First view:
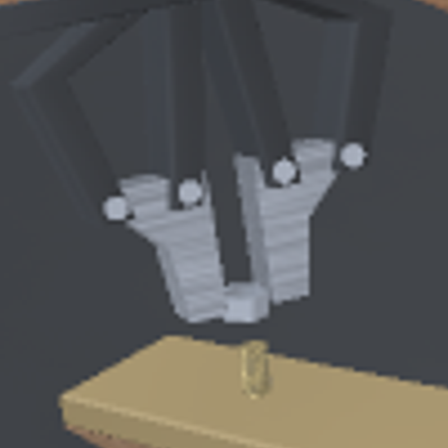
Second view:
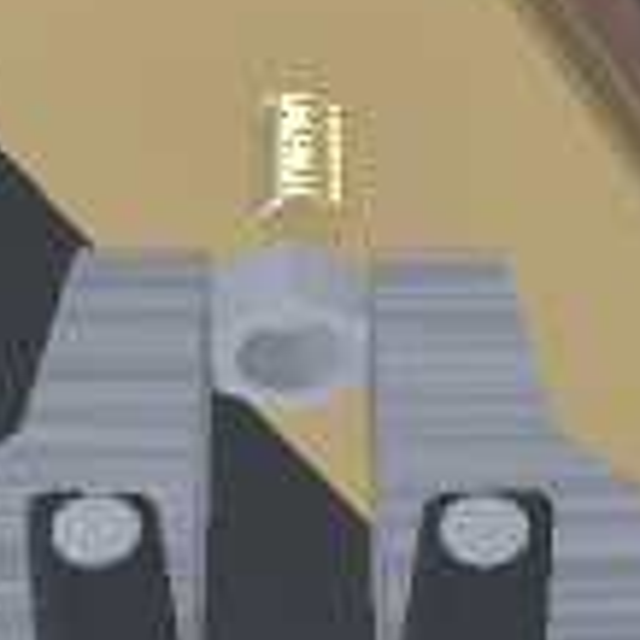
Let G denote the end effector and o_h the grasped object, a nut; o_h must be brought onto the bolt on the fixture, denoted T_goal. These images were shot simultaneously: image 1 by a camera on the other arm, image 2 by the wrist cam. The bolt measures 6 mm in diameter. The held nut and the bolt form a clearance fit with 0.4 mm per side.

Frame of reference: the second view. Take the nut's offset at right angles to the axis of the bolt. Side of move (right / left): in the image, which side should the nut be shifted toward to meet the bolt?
Right
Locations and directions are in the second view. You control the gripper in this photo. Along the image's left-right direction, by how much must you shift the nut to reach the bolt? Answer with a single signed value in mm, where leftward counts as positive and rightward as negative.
-1.0 mm
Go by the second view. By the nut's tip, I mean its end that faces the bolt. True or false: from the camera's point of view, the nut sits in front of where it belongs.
True
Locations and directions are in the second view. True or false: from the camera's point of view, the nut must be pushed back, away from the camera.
True
